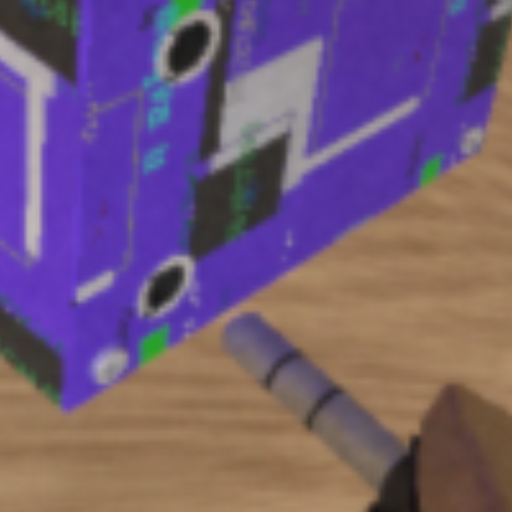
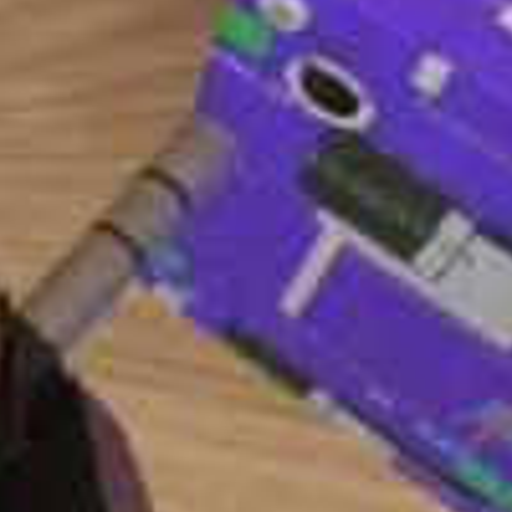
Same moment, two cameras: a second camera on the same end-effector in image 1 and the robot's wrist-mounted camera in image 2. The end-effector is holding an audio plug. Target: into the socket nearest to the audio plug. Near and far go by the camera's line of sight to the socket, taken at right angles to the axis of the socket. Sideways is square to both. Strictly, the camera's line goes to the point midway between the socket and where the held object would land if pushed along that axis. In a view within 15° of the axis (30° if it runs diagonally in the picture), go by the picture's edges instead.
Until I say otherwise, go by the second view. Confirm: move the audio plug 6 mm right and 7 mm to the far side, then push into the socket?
No. That move goes the wrong way. Tilt the audio plug's rear end 3 degrees right and 3 degrees to the far side, pivoting on its tip. Shift the audio plug 6 mm right and 7 mm to the near side. Then slide it straight in.
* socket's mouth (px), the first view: (165, 286)
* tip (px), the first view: (235, 327)
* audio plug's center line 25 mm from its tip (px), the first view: (373, 452)
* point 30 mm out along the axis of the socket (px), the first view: (344, 427)
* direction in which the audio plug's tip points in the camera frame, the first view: [-0.73, -0.54, 0.42]
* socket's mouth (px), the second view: (328, 92)
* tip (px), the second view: (220, 133)
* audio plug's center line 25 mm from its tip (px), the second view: (60, 308)
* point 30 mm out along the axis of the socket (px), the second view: (142, 327)
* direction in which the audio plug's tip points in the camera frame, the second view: [0.66, -0.66, 0.37]
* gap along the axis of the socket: 6 mm
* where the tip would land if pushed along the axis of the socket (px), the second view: (256, 88)
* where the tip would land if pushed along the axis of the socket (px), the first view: (200, 300)
